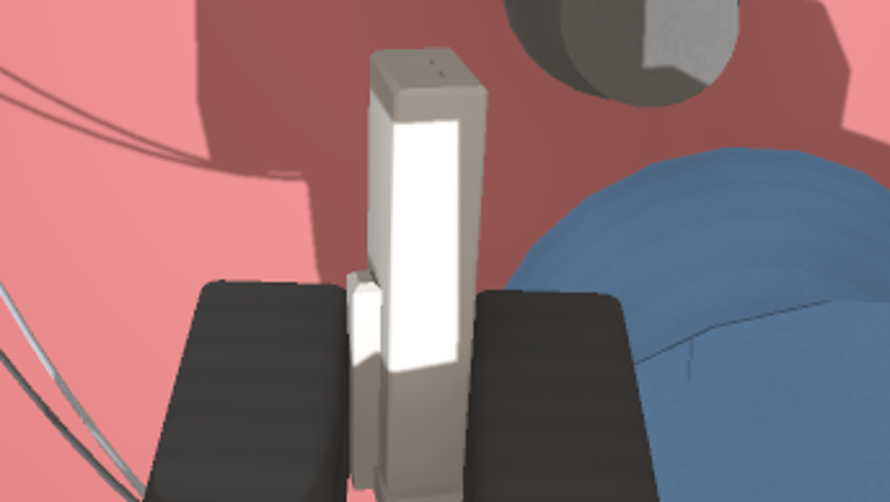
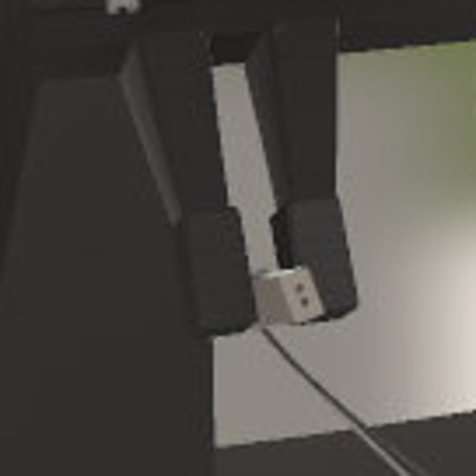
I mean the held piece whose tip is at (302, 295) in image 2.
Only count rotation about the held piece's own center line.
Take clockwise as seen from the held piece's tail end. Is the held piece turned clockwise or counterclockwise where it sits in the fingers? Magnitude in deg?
Clockwise, 13°

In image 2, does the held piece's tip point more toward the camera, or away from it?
Toward

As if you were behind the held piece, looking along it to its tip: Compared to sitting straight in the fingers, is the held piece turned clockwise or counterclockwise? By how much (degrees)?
Clockwise, 13°
